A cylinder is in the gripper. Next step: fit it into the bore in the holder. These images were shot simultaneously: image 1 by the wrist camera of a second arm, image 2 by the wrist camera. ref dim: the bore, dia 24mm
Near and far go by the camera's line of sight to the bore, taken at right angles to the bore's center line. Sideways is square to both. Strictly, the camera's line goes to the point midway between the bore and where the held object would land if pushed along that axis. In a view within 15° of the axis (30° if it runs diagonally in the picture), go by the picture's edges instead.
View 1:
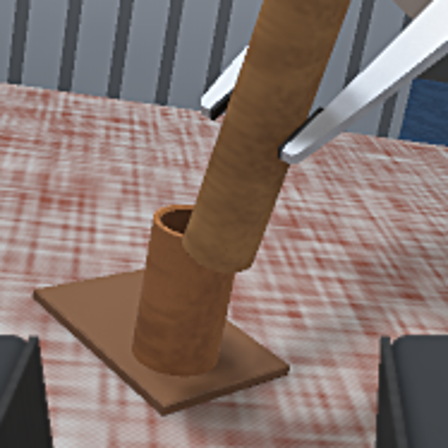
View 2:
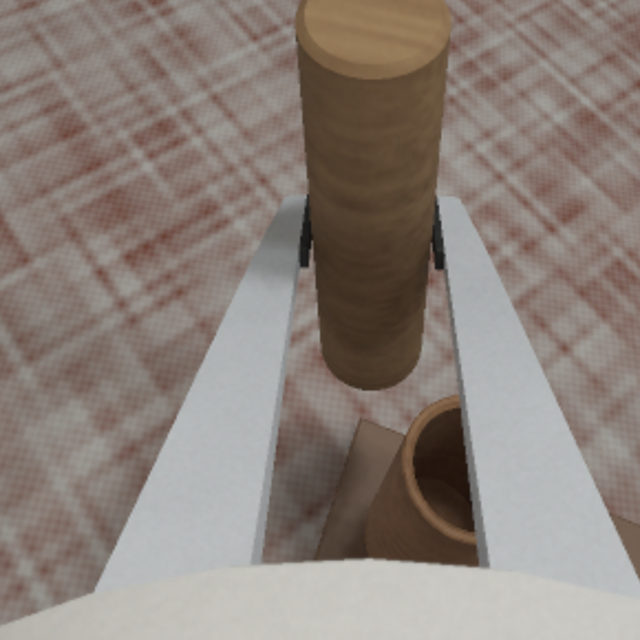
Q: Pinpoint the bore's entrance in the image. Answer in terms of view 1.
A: (199, 221)
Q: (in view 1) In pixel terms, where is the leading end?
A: (216, 254)
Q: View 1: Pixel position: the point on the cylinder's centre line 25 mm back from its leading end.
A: (244, 177)
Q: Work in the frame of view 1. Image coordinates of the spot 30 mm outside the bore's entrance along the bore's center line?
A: (215, 130)
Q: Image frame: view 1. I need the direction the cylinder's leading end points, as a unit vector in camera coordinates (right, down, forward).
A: [-0.33, 0.88, 0.35]
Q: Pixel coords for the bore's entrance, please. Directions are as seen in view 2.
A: (473, 465)
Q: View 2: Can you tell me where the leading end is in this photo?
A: (371, 344)
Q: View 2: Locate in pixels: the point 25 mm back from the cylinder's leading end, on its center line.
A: (371, 284)
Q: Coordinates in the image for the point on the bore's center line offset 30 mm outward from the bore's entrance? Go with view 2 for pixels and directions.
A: (515, 405)
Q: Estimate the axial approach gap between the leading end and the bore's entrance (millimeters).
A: 3
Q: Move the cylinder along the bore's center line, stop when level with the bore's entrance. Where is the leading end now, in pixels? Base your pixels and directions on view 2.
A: (368, 350)
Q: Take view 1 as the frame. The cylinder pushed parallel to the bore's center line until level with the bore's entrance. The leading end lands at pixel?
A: (214, 264)
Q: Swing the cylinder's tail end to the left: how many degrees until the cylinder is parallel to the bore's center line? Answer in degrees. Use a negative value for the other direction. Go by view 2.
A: -8
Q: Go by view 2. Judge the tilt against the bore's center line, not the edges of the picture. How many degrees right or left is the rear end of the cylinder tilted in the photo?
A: 8° left.
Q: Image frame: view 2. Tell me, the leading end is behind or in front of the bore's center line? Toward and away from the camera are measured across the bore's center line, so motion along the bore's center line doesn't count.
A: behind
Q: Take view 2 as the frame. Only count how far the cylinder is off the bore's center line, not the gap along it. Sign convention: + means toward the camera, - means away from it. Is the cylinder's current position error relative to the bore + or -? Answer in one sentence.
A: The error is -.
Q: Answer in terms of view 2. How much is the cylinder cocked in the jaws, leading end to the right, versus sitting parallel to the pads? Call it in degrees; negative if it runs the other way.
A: 0
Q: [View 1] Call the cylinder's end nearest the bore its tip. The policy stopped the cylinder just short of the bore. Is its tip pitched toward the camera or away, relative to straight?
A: Its tip is pitched away from the camera.
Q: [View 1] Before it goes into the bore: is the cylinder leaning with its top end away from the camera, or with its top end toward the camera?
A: toward
